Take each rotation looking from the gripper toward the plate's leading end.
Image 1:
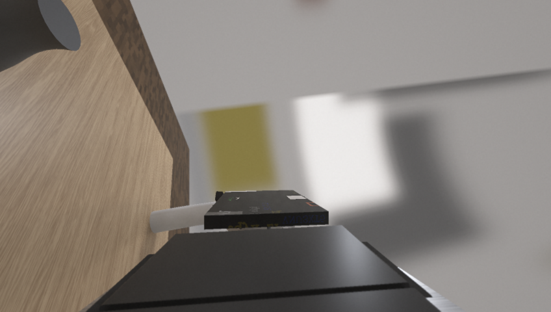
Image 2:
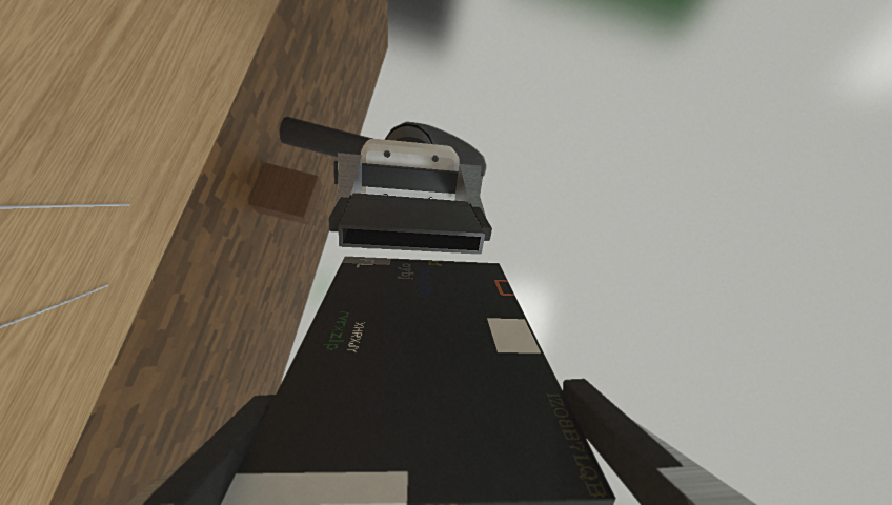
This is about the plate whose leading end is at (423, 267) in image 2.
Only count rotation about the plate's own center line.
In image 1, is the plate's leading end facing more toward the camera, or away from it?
Toward
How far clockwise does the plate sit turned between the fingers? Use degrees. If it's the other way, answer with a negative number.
4
